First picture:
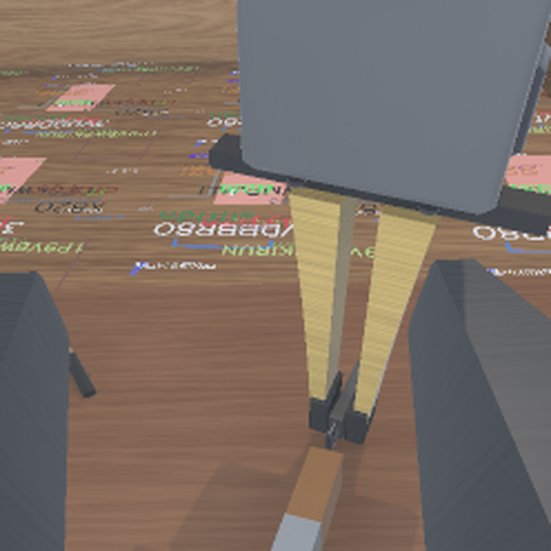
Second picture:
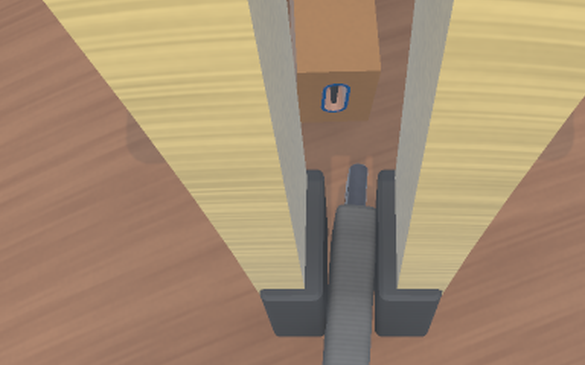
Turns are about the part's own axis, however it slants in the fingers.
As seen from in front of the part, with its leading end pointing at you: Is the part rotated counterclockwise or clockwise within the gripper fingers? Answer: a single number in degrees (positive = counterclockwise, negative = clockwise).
5.2
